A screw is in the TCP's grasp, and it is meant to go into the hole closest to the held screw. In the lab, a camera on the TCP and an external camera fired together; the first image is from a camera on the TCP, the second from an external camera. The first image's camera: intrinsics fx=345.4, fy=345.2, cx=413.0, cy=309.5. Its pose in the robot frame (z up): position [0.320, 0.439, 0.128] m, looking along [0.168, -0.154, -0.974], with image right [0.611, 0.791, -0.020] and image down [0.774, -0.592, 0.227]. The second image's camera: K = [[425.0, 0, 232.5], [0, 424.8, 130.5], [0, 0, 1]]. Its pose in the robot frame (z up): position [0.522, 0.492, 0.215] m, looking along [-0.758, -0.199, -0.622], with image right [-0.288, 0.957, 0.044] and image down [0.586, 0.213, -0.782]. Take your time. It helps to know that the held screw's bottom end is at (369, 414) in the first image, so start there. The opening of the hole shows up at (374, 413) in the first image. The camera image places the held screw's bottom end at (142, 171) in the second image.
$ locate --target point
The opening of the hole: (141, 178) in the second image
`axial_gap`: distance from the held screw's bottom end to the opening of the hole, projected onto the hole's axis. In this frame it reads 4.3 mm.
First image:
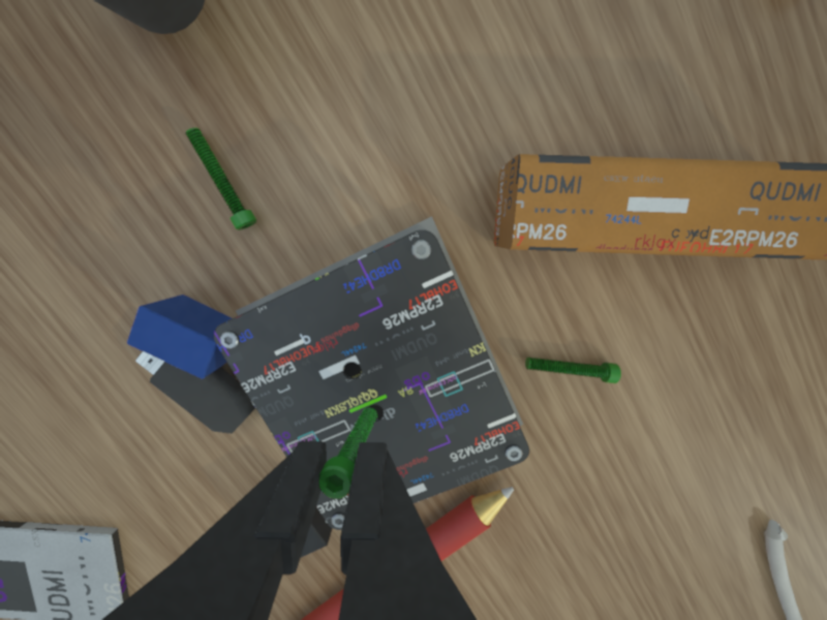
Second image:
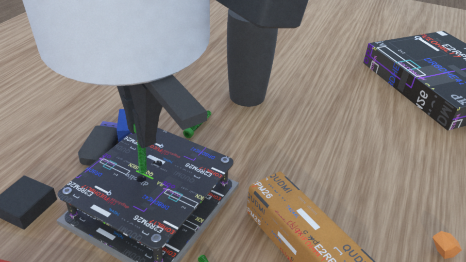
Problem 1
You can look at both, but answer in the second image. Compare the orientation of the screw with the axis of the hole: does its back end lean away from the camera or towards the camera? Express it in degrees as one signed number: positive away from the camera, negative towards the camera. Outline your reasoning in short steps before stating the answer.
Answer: If it were straight, the screw would be seen about 47° from end-on
It's seen about 53° from end-on
Its back end leans 53 - 47 = 6° away from the camera, so its tip points towards the camera
Final answer: 6
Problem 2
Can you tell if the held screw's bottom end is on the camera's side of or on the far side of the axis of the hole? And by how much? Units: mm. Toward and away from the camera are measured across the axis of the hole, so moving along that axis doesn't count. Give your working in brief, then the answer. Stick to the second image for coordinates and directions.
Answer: The second image: tip at (142, 171), hole at (141, 178)
The first image: tip at (369, 414), hole at (374, 413)
Let g be the gap along the axis, d the offset away from the second image's camera, and s the offset to the right in the second image
s ≈ 1.4 mm
In the second image it looks 4.3 mm out along the axis: 0.72 g + 0.7 d = 4.3
In the first image it looks -1.6 mm across the axis (right is positive): -0.99 d + 0.13 s = -1.6
Solving: g = 4.2 mm, d = 1.8 mm
Final answer: Far side, 1.8 mm
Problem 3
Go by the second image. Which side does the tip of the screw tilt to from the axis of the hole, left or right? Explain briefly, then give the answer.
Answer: Tip at (142, 171)
10 mm back along its center line: (142, 158)
If it were straight, that would be at (141, 159)
The difference has a component of 0.9 px right
At about 1.71 px/mm, that's 0.9 / 1.71 = 0.5 mm
Its back end leans asin(0.5 / 10) = 3° that way, so its tip points left
Final answer: Left
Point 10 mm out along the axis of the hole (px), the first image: (370, 430)
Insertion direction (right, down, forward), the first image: [0.02, -0.23, 0.97]
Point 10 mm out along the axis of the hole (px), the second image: (139, 166)
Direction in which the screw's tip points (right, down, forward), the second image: [-0.07, 0.85, 0.53]
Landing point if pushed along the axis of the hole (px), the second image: (143, 176)
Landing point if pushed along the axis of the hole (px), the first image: (371, 407)
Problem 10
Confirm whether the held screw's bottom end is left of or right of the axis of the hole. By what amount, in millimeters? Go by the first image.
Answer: Left, 1.6 mm
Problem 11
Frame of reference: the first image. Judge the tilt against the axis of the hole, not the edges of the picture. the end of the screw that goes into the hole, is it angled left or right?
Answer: right
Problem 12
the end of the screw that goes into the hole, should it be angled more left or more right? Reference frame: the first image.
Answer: left
